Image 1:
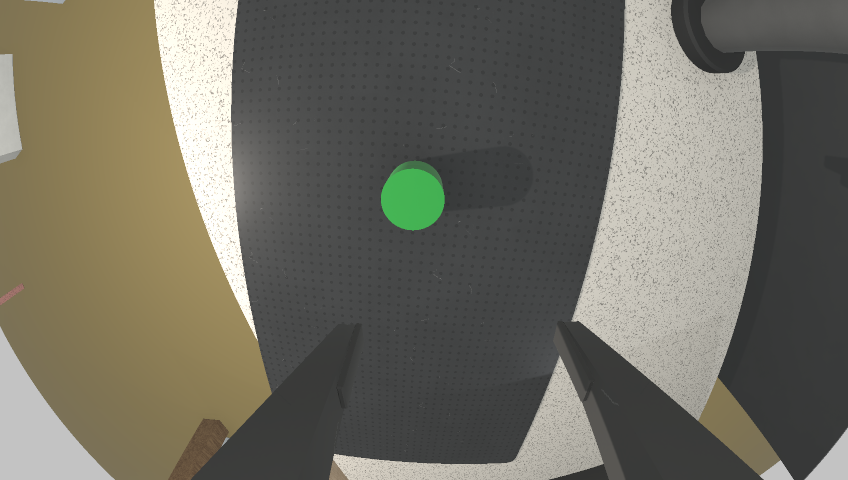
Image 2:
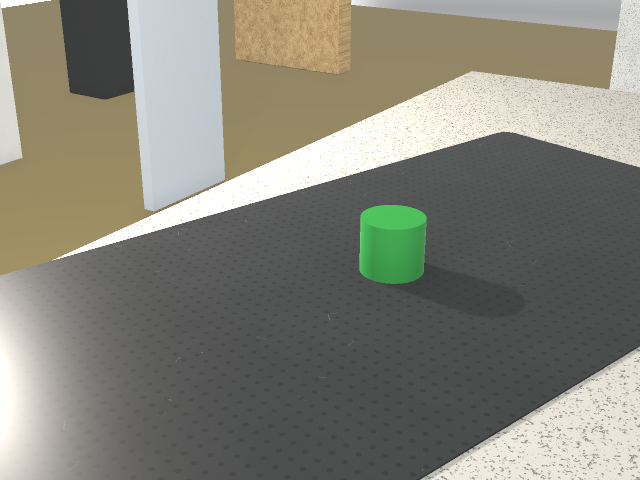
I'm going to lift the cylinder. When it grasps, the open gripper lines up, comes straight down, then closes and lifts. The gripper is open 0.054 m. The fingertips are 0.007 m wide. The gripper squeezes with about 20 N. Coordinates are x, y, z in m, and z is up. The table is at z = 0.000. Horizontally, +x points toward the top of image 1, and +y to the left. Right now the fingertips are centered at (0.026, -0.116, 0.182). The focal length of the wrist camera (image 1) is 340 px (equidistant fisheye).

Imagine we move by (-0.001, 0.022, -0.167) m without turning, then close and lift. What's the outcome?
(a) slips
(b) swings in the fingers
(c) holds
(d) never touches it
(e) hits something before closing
c
